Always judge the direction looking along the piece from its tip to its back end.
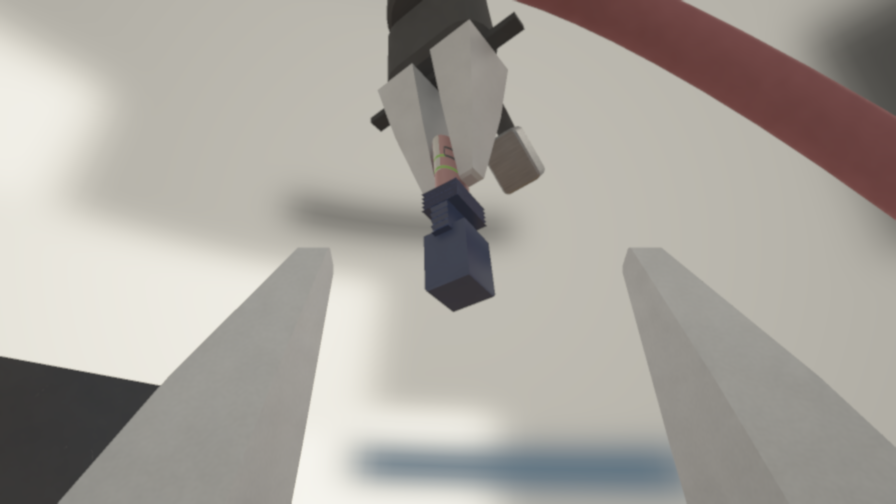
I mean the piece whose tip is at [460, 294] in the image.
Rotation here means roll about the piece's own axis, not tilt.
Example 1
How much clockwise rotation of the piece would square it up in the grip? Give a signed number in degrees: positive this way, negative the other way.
-5
